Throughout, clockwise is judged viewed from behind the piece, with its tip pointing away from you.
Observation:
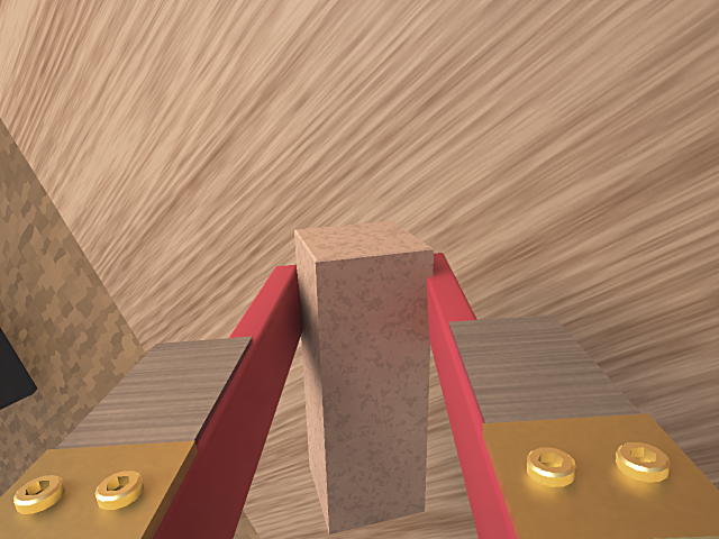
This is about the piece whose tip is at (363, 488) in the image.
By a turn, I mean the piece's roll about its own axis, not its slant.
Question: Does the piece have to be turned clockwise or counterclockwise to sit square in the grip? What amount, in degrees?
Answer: clockwise, 18 degrees
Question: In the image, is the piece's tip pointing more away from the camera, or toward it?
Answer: away
